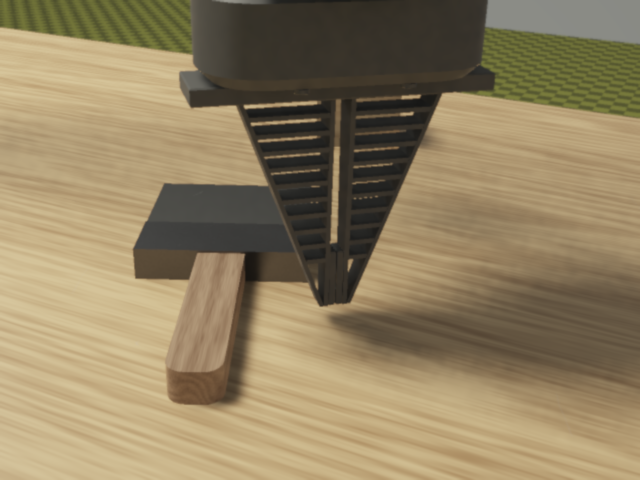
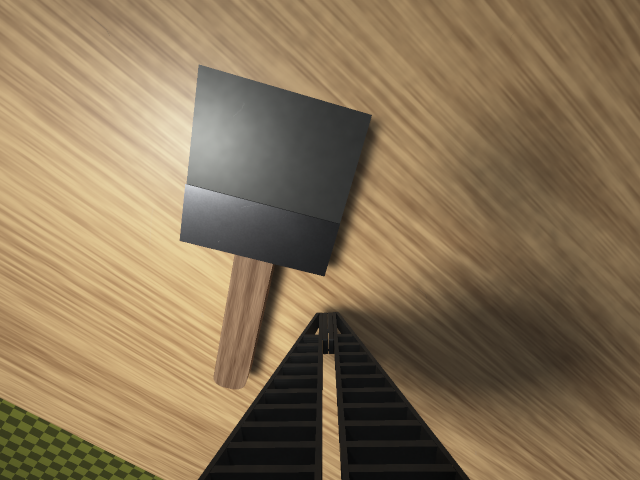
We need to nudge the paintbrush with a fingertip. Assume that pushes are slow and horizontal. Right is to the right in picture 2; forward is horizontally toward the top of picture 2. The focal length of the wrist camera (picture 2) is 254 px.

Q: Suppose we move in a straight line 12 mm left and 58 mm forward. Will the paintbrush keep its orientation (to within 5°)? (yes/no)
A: no
